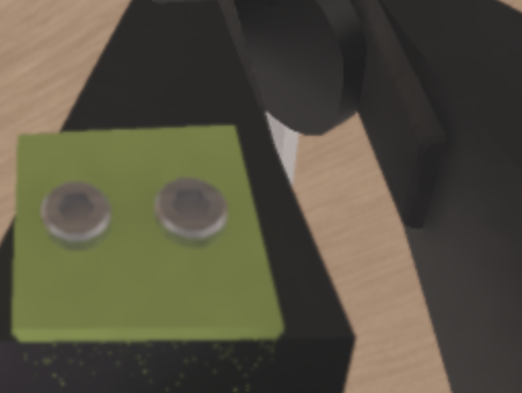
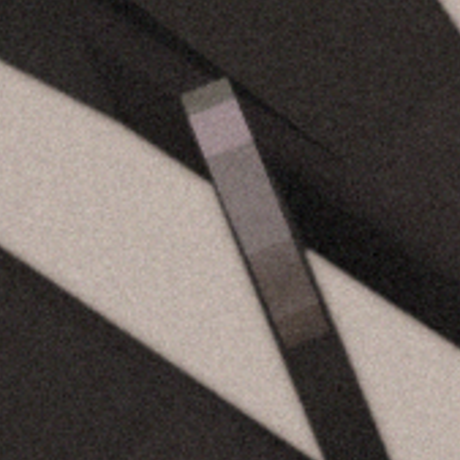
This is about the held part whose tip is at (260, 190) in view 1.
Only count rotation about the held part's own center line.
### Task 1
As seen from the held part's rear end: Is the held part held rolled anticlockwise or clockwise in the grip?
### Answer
Anticlockwise

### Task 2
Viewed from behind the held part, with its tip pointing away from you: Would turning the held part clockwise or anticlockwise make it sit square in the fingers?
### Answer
Clockwise

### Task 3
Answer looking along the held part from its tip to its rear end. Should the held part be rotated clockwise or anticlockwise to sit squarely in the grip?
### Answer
Anticlockwise
